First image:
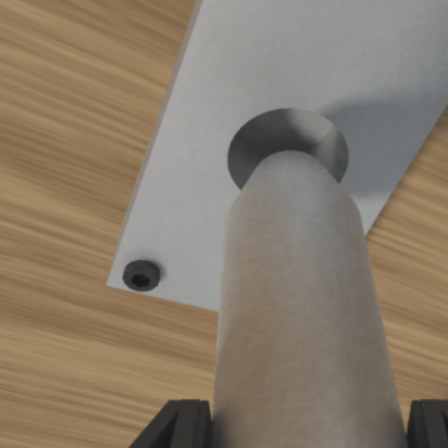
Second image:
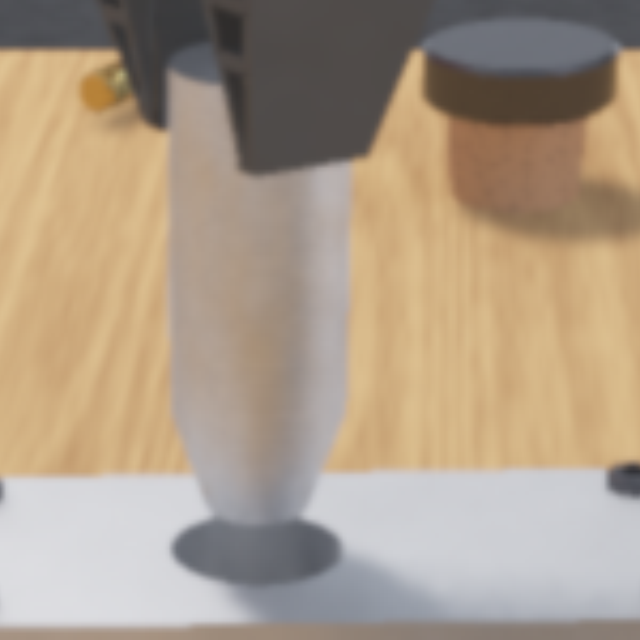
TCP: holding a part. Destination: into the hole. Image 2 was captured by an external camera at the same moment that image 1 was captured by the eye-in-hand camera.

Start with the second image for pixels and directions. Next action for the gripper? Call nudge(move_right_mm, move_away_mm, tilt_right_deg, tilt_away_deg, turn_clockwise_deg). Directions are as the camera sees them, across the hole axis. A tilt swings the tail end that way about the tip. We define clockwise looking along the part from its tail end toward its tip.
nudge(0.0, 0.0, 0, 0, 0)
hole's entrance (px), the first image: (288, 160)
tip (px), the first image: (289, 181)
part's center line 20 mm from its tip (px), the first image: (296, 270)
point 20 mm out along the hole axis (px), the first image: (294, 241)
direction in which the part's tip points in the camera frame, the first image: [-0.07, -0.60, 0.80]
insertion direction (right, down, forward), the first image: [-0.07, -0.60, 0.80]
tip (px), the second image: (257, 503)
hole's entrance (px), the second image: (256, 548)
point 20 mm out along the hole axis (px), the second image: (258, 389)
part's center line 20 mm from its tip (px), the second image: (258, 342)
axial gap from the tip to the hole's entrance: 5.7 mm
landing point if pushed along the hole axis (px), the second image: (256, 548)
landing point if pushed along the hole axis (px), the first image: (288, 160)
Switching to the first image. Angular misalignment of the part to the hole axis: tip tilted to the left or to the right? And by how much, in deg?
0.0°
